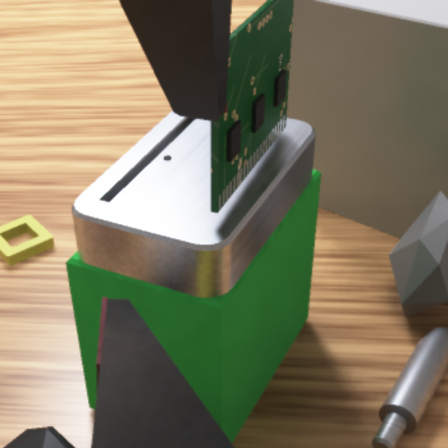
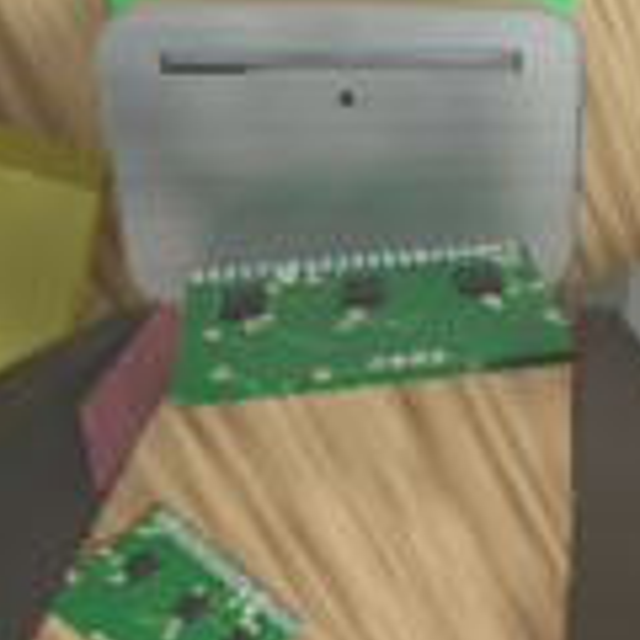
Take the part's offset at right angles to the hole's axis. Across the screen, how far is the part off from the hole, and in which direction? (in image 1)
23.1 mm to the right

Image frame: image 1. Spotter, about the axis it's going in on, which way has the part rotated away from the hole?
Counterclockwise

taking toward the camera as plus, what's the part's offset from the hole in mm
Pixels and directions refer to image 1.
+10.7 mm

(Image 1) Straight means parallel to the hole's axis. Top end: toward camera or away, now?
away

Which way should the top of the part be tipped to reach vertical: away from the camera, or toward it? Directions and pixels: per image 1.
toward
